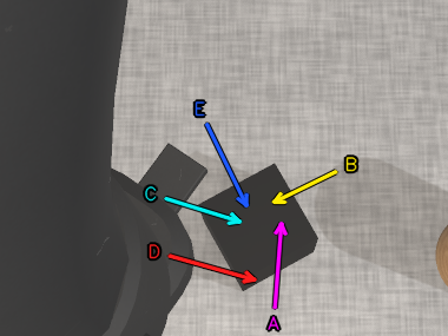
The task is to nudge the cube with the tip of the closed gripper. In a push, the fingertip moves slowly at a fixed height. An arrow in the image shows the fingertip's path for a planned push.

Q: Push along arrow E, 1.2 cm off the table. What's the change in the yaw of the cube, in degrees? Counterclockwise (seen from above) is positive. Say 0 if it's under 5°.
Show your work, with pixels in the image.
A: The push goes from [207, 124] to [246, 205].
In the image, it goes mostly down.
The center of mass is at [258, 229].
The push's line passes through the center of mass.
Pushing down, through the center of mass, slides it with almost no turn.
Answer: 0
